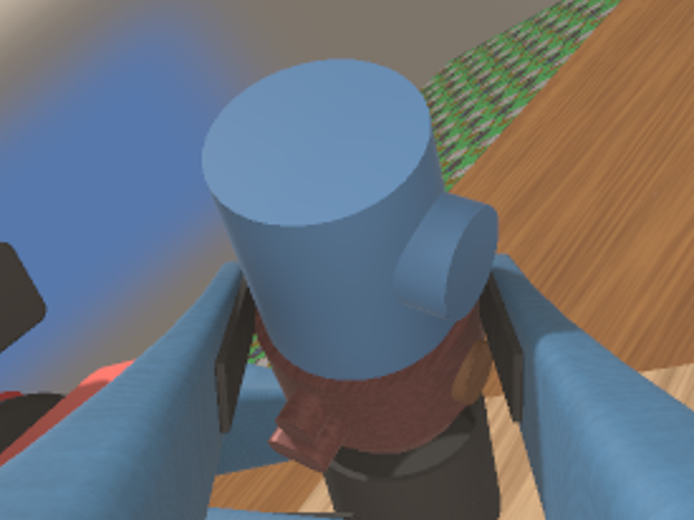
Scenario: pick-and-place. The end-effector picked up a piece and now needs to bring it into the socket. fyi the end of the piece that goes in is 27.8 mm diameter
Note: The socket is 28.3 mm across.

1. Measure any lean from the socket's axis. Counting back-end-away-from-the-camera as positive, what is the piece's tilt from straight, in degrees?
-16.4 degrees
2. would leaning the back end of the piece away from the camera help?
yes
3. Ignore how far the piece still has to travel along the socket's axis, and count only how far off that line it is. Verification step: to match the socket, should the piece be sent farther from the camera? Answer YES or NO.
NO
